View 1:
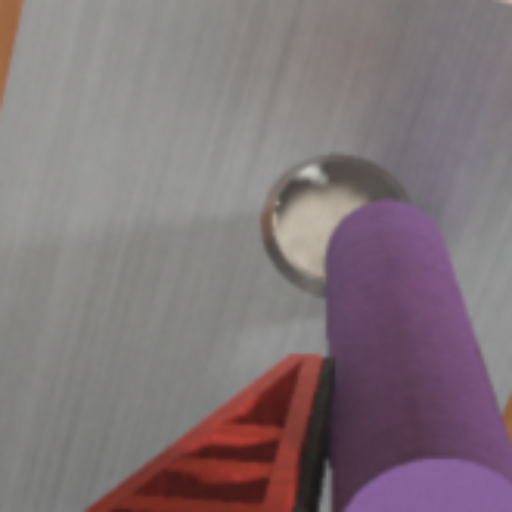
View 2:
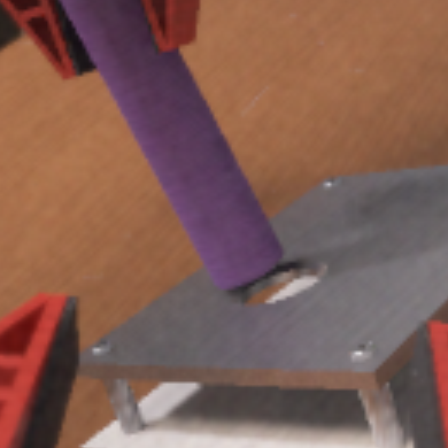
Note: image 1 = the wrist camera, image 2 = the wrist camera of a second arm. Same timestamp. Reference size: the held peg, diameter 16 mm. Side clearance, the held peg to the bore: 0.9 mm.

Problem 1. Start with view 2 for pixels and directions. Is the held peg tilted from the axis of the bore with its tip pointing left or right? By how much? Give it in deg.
8° right

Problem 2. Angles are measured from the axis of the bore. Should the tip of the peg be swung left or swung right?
It should be swung left.

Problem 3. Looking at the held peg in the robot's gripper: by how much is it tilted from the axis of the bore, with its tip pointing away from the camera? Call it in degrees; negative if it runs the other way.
2

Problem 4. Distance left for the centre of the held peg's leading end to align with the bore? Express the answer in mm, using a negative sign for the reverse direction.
-4.6

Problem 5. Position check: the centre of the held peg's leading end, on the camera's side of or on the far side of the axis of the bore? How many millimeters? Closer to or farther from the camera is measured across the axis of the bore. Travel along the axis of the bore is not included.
5.4 mm to the far side
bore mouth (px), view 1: [339, 229]
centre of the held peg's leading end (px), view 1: [386, 259]
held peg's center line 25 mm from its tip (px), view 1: [397, 326]
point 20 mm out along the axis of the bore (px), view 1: [322, 291]
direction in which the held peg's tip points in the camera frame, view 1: [-0.07, -0.31, 0.95]
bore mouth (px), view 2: [278, 281]
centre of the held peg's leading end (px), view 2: [249, 267]
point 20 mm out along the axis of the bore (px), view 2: [247, 191]
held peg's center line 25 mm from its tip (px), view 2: [194, 163]
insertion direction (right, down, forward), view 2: [0.32, 0.91, 0.27]
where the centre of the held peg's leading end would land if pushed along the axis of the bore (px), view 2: [254, 281]
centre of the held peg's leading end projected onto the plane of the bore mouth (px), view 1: [387, 250]

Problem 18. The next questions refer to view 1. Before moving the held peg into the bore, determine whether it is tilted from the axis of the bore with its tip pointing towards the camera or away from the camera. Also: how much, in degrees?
7° away

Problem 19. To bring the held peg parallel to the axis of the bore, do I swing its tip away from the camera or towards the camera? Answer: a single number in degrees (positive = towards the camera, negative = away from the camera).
7

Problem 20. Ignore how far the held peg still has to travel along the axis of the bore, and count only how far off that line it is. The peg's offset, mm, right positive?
6.9 mm
